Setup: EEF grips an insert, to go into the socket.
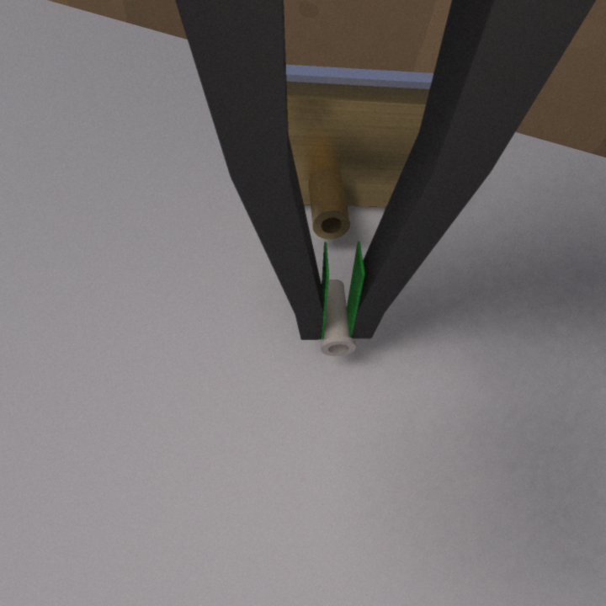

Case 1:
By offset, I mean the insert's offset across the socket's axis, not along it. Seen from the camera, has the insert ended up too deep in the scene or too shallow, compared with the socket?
Too shallow

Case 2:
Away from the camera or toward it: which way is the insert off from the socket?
toward

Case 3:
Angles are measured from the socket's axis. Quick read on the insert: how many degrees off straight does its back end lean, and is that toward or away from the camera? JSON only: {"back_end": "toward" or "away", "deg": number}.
{"back_end": "away", "deg": 5}

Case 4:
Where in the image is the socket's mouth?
(331, 225)

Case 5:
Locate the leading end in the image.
(332, 286)

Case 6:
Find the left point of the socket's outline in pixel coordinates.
(321, 227)

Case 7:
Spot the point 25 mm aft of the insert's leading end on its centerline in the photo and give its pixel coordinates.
(337, 338)

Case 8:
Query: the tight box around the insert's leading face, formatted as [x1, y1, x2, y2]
[320, 279, 343, 292]

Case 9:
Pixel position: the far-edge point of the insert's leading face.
(333, 292)

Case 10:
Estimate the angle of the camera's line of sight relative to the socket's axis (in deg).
42°

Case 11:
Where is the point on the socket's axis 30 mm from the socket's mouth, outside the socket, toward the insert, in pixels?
(337, 270)

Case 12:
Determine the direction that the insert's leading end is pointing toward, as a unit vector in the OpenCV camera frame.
[-0.04, -0.85, 0.53]

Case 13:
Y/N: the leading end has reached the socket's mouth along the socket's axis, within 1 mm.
no

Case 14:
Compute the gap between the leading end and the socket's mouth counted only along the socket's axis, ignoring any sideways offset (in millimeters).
41.9 mm

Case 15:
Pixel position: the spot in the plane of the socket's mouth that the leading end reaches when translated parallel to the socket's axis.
(323, 220)
